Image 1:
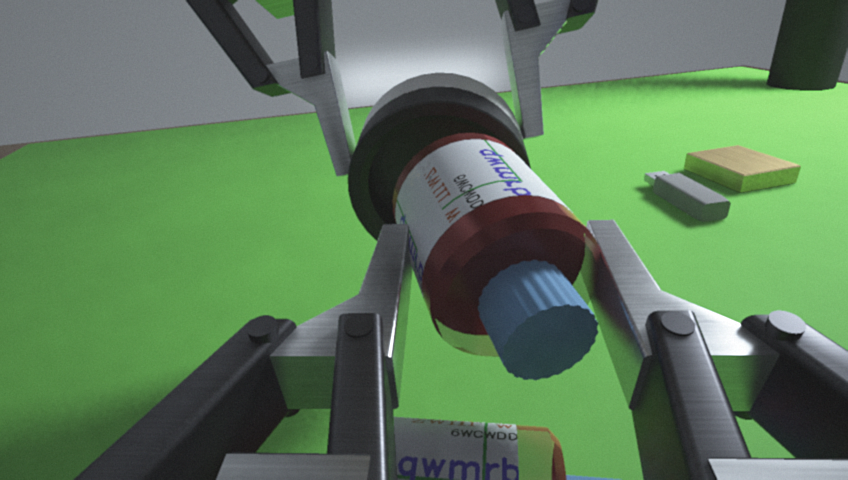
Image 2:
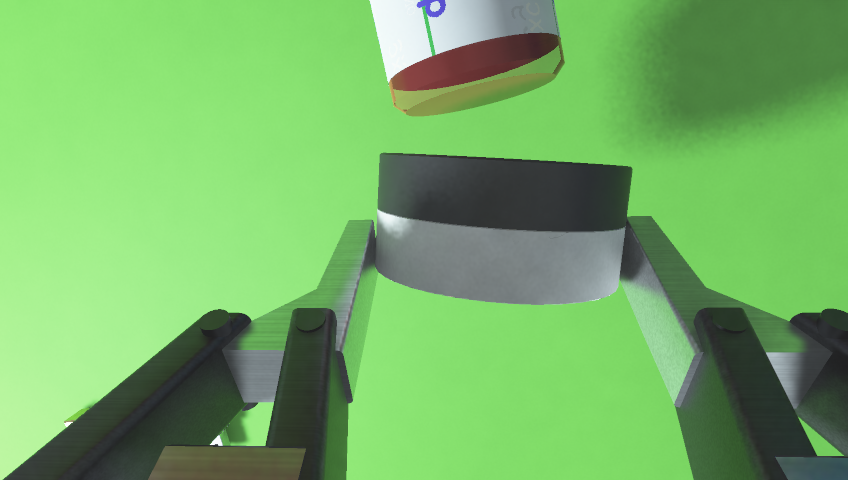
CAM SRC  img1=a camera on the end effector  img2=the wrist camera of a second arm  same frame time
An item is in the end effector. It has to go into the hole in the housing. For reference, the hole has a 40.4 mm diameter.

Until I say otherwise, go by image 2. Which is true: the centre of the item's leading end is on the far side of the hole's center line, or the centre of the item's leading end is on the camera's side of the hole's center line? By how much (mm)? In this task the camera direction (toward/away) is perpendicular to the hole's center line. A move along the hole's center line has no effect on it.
camera's side, 5.4 mm

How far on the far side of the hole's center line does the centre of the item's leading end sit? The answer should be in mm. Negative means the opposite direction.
-5.4

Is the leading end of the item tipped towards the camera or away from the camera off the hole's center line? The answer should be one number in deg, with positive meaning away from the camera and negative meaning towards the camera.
-0.5
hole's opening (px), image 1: [439, 191]
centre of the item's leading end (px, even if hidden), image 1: [457, 194]
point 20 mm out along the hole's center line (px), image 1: [437, 232]
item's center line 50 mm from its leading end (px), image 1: [543, 332]
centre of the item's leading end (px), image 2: [479, 96]
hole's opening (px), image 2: [501, 159]
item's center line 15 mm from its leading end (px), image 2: [463, 19]
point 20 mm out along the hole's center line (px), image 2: [509, 61]
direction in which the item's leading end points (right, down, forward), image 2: [0.22, 0.97, 0.11]
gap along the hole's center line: 12.0 mm
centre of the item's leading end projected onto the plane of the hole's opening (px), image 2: [474, 158]
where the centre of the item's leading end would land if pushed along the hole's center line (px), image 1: [457, 172]

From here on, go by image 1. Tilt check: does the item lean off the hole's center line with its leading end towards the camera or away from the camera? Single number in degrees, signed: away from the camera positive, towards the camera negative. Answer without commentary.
+1.4

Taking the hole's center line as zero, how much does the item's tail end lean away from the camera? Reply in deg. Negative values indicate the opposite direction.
-1.4

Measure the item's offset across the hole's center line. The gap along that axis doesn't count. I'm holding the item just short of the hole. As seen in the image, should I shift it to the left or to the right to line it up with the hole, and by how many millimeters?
To the left, 4.9 mm

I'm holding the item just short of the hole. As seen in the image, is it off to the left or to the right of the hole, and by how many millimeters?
To the right, 4.9 mm
